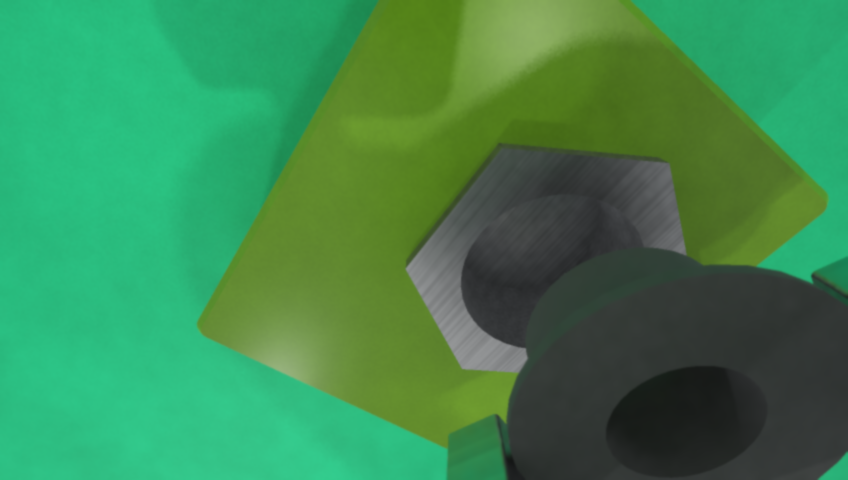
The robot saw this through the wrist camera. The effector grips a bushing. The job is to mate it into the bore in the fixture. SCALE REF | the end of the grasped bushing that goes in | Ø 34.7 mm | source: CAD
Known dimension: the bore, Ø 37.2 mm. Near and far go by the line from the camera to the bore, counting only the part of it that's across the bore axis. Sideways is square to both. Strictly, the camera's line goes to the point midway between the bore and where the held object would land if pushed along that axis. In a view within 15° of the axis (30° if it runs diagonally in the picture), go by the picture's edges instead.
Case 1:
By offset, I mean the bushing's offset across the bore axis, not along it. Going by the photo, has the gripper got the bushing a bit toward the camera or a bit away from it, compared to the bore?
A bit away from the camera, 7.3 mm.

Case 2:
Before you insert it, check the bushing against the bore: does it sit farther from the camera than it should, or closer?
Farther

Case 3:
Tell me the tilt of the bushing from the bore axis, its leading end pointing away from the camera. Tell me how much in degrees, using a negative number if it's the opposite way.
4

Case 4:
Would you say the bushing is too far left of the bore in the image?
No

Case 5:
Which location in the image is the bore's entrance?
(551, 279)

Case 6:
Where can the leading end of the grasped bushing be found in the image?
(624, 335)

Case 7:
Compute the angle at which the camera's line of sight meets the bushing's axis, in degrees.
43°

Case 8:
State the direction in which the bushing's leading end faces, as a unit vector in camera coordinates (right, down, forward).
[0.03, -0.41, 0.91]

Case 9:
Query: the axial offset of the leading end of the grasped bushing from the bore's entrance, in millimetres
14.0 mm

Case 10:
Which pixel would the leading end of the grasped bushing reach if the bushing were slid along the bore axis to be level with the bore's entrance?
(594, 290)
